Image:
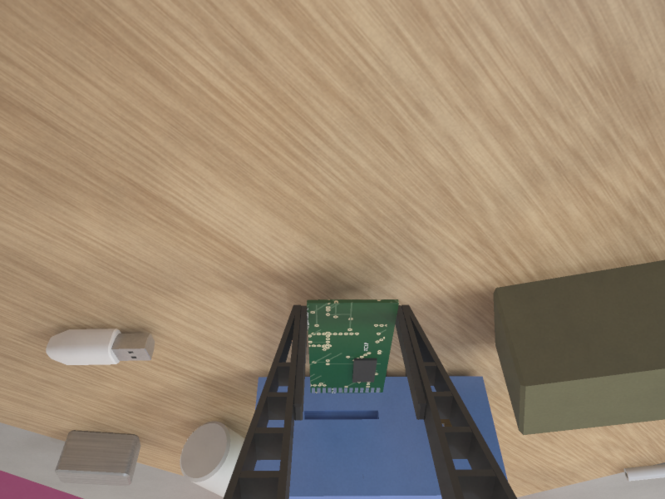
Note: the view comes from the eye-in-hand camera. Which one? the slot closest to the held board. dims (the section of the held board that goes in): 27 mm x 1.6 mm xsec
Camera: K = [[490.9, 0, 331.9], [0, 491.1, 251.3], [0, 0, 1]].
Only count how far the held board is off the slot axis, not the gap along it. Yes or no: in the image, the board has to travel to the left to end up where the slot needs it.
Yes

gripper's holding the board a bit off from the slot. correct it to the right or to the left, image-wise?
to the left

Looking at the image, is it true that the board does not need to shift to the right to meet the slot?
Yes

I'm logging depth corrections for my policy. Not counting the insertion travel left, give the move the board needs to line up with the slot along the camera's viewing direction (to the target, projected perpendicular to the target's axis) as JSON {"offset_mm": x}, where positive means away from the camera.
{"offset_mm": -4}
